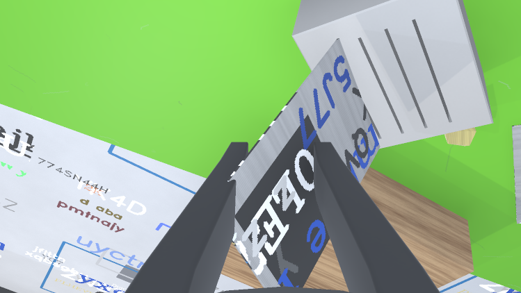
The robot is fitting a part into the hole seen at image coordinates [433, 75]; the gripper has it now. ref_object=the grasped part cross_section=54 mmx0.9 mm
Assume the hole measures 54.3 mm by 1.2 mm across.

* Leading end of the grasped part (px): (360, 96)
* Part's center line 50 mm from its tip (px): (304, 183)
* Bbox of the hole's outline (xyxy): [412, 21, 451, 120]
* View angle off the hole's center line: 38 deg
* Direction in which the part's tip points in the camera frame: [0.48, -0.66, 0.57]
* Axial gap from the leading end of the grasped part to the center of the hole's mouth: 9.9 mm
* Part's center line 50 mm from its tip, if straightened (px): (353, 192)
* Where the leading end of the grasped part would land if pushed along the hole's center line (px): (361, 81)
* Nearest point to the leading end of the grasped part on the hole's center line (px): (435, 90)
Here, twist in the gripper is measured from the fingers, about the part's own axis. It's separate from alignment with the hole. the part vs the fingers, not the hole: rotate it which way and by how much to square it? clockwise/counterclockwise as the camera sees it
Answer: clockwise, 27°
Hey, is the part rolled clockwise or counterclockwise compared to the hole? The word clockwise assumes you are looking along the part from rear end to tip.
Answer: Clockwise
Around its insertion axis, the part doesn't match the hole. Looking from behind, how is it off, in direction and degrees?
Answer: Clockwise by 2°
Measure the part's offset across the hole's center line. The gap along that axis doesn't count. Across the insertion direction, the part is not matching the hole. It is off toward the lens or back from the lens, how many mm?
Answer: Back from the lens, 1.6 mm.
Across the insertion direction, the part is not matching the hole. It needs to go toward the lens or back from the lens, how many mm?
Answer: Toward the lens, 1.6 mm.
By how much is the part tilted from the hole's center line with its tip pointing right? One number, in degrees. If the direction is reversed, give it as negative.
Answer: 20
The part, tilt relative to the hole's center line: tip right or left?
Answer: Right
